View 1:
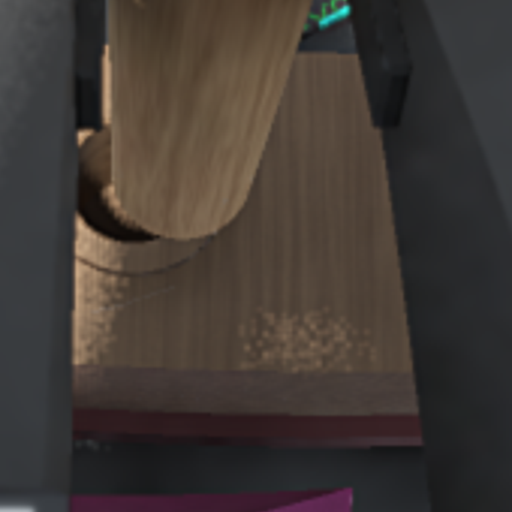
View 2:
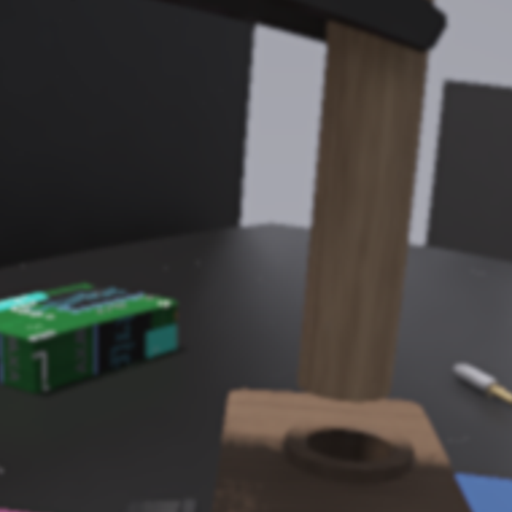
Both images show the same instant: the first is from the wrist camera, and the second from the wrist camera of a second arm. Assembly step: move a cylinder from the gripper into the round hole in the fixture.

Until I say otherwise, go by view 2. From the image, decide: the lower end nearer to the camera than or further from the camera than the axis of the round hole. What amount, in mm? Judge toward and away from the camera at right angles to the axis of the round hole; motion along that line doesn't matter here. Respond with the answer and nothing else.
5.3 mm nearer
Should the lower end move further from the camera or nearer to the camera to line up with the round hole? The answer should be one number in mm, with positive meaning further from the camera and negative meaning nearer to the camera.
5.3
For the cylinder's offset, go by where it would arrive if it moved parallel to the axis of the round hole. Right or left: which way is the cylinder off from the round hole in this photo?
It's off to the left.
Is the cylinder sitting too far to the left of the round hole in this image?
Yes
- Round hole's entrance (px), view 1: (133, 178)
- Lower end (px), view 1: (181, 171)
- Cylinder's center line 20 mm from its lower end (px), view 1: (191, 106)
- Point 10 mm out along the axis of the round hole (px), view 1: (134, 151)
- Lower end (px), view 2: (344, 386)
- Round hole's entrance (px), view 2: (349, 442)
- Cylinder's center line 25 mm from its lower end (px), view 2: (360, 229)
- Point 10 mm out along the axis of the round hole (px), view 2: (355, 386)
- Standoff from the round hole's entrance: 11.5 mm
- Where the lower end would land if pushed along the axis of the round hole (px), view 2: (336, 453)
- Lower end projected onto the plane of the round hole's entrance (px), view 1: (176, 201)
